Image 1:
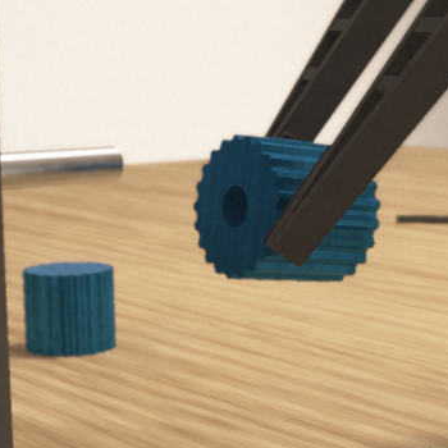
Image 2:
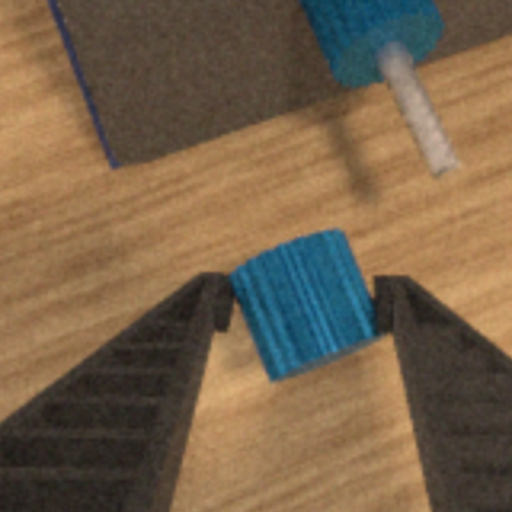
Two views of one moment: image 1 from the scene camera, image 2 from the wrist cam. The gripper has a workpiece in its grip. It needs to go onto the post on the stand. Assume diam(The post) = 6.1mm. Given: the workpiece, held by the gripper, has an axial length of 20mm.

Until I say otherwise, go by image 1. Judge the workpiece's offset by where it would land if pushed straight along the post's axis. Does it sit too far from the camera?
No.

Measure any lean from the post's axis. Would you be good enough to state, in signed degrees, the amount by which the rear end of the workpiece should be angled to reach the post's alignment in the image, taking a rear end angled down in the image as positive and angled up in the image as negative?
-8°

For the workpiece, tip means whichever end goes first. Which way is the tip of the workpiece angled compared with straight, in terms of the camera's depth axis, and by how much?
Toward the camera, 2°

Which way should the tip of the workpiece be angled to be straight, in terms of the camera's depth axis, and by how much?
Away from the camera, 2°

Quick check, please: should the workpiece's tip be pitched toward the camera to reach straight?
No

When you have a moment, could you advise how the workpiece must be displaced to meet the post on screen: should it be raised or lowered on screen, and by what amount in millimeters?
Raised, 8.3 mm
